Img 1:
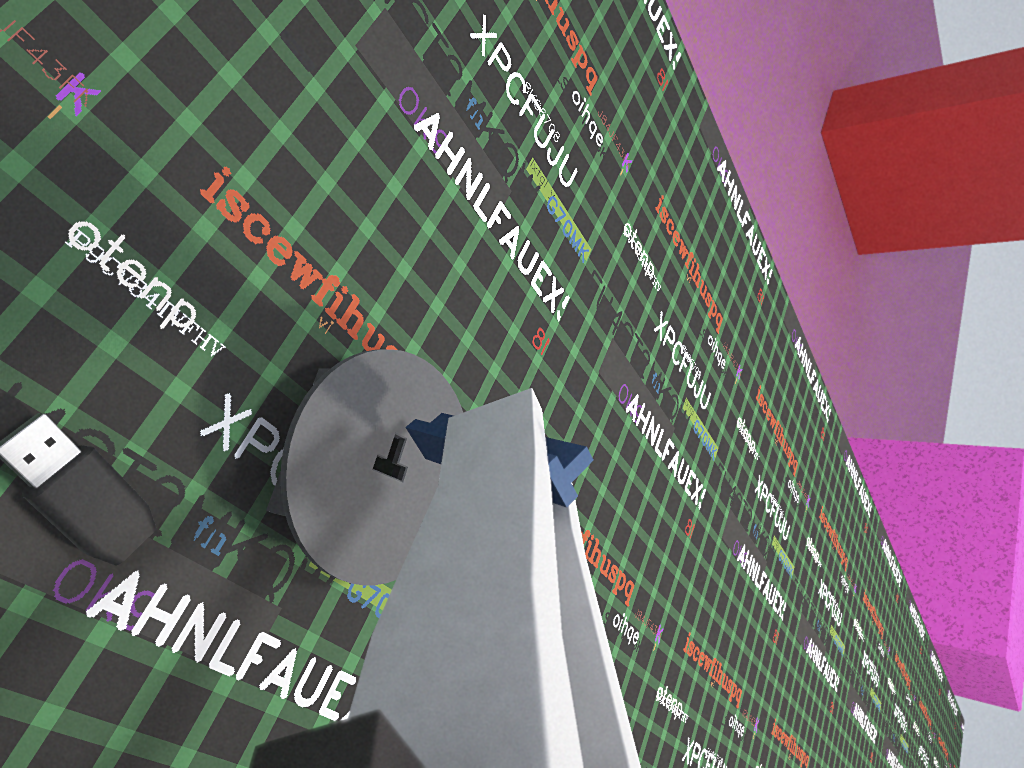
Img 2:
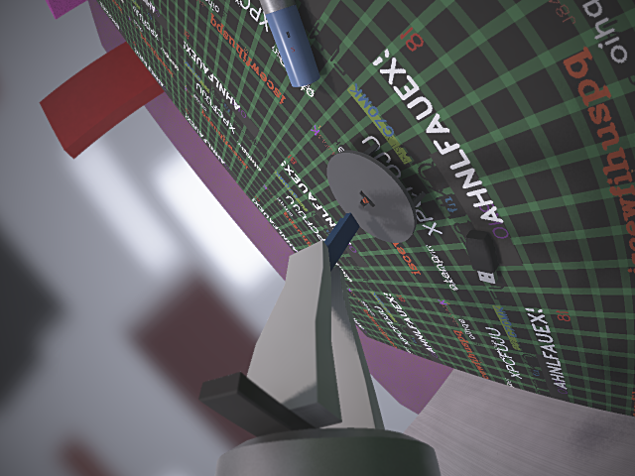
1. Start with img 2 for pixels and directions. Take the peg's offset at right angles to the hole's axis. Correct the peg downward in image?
No
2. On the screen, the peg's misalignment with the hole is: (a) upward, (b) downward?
(b) downward
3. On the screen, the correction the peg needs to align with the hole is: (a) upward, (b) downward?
(a) upward
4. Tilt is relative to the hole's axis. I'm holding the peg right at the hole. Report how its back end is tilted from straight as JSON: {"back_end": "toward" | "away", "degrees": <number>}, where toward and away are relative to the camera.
{"back_end": "toward", "degrees": 9}
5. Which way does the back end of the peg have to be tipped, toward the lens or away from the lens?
Away from the lens
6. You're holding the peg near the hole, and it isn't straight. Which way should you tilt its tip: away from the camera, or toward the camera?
toward
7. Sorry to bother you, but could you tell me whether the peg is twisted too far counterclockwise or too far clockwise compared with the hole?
Clockwise
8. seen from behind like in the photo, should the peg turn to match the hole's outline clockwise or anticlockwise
anticlockwise
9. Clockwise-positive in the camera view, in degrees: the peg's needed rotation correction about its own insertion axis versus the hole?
-30°
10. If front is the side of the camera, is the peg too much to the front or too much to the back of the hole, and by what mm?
Too much to the back, 8.6 mm.
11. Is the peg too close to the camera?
No.
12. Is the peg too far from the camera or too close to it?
Too far from the camera, by 8.6 mm.
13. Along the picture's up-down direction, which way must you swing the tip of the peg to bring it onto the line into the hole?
Downward
